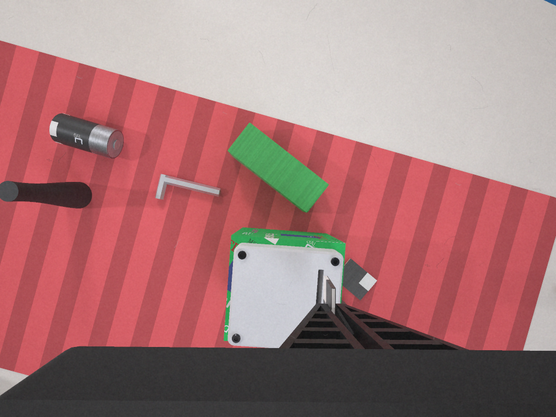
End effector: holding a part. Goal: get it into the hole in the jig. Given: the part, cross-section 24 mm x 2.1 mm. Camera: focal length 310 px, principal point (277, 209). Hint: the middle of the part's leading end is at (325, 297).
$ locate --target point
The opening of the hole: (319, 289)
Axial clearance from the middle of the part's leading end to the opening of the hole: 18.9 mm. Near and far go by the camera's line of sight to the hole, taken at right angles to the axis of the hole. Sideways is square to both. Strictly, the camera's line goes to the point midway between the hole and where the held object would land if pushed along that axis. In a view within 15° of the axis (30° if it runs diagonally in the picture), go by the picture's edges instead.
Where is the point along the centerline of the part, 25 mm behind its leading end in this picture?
(331, 310)
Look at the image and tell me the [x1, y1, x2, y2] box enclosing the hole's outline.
[315, 269, 323, 310]
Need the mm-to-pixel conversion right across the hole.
1.6
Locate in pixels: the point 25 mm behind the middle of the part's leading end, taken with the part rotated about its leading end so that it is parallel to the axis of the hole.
(333, 312)
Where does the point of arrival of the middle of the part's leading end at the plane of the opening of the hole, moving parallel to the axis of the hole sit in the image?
(320, 288)
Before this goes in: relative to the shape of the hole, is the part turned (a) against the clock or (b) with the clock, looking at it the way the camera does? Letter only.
a
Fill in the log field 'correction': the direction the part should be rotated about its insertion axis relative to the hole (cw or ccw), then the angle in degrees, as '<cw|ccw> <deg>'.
cw 3
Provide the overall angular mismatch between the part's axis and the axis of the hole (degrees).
4°
